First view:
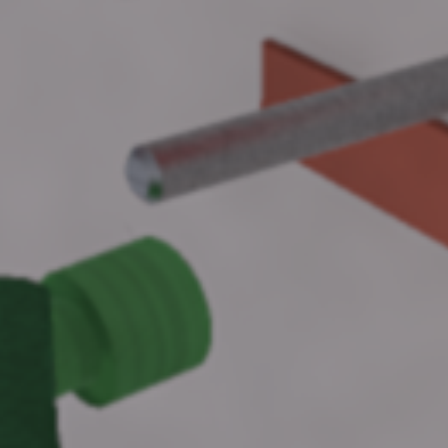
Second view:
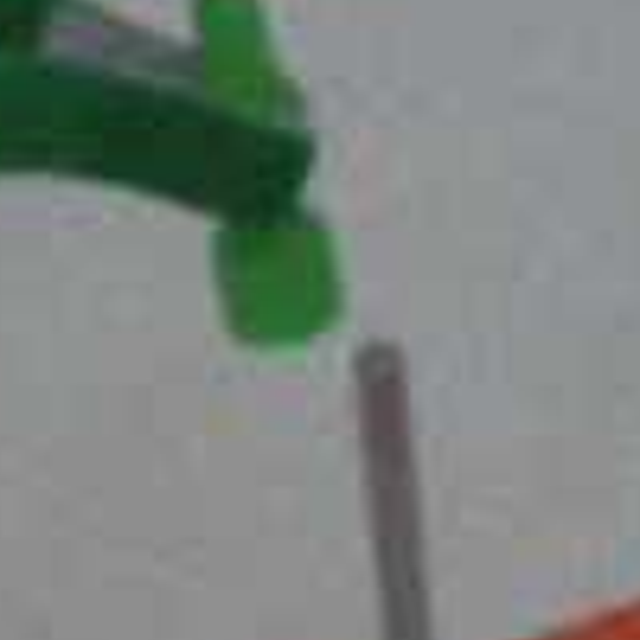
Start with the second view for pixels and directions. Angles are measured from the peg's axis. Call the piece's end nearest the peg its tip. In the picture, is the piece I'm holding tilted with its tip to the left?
No
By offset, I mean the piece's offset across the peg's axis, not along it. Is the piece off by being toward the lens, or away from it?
Away from the lens, 7.6 mm.
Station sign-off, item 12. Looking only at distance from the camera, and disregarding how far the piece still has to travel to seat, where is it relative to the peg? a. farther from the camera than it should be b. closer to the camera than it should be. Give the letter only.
a
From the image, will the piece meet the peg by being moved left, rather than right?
No
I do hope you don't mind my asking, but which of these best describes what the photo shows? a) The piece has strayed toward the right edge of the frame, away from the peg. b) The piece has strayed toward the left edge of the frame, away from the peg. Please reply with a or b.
b
